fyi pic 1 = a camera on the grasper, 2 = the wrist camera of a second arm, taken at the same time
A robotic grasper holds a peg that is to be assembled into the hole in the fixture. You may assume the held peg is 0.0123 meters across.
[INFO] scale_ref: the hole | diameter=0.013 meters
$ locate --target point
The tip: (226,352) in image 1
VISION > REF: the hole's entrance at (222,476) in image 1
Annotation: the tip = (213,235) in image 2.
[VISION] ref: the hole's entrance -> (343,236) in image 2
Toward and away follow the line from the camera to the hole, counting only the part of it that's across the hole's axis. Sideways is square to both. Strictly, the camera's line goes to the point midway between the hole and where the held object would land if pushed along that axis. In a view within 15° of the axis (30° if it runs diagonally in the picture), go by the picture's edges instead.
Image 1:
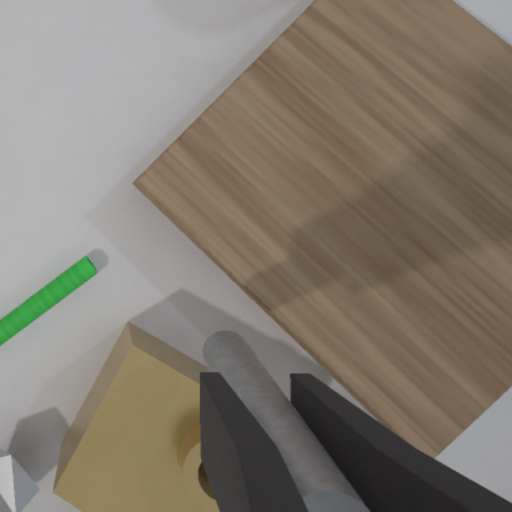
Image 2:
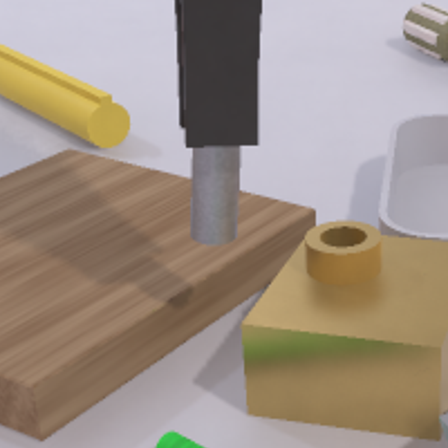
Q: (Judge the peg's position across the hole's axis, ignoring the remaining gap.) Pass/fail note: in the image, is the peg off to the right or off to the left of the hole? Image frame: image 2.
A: Off to the left
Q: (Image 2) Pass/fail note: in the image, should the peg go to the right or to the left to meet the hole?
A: To the right
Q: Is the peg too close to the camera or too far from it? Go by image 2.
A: Too close
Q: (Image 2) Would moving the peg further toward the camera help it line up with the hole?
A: No
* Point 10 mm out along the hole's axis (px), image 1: (232,501)
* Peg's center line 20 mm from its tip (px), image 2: (216,165)
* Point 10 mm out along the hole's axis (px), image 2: (342,203)
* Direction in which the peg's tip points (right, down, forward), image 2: [-0.12, 0.91, 0.40]
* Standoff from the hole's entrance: 4.7 mm
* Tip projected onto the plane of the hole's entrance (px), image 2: (214,250)
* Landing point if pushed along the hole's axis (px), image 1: (221,347)
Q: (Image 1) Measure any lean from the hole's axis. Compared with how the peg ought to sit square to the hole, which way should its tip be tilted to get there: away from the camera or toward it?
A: Away from the camera
